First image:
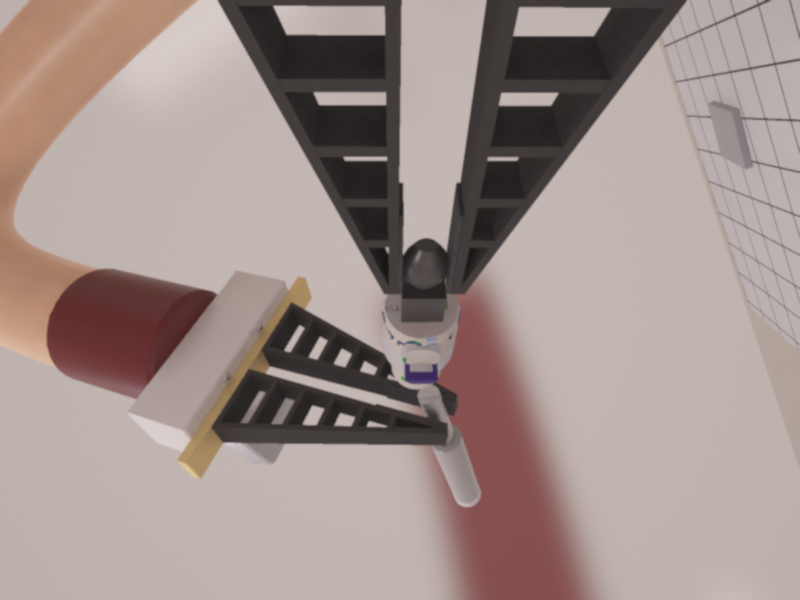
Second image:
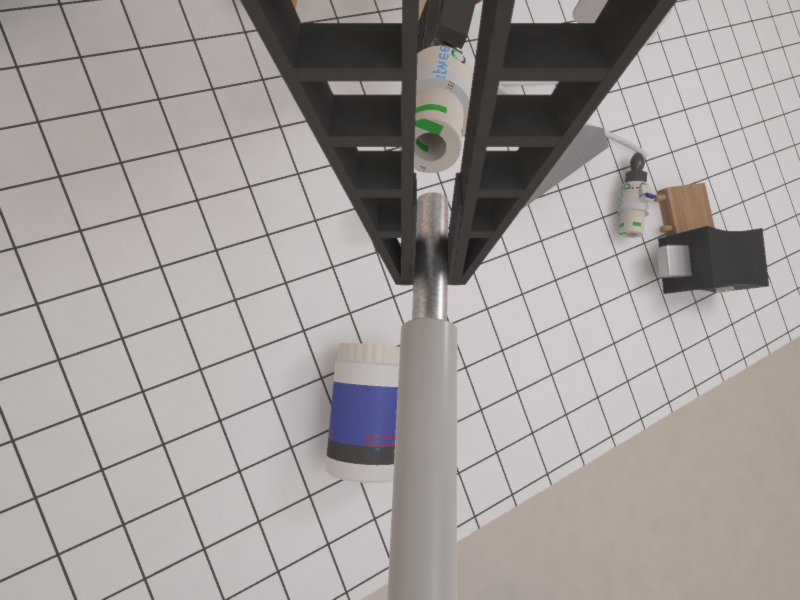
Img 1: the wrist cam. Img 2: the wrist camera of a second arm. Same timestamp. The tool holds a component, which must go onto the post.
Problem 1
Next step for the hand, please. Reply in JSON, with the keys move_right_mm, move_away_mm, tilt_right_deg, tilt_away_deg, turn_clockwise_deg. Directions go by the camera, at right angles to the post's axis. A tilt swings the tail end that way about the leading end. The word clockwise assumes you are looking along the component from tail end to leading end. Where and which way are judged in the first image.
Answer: {"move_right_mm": 0.5, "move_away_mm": -2.2, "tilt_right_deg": -11, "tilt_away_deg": 13, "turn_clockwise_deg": 0}
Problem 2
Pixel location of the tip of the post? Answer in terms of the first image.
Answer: (428, 394)
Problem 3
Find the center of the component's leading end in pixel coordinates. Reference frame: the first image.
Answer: (416, 366)
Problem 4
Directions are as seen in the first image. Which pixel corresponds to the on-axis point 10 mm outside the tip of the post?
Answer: (424, 383)
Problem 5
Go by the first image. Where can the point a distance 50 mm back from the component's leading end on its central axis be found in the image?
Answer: (421, 305)
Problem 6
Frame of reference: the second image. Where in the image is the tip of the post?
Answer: (432, 201)
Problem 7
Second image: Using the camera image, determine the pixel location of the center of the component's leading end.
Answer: (430, 147)
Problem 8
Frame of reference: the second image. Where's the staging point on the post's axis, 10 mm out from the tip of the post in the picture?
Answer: (433, 177)
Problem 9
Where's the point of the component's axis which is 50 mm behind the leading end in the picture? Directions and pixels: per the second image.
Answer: (439, 78)
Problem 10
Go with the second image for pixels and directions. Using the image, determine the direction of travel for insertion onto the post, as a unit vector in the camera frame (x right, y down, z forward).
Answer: [-0.05, 0.92, -0.39]
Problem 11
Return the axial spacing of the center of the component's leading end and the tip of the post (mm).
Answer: 21.1 mm
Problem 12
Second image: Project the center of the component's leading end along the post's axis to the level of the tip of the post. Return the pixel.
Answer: (428, 198)
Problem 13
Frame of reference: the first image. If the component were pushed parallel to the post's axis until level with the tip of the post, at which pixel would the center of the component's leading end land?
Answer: (426, 391)
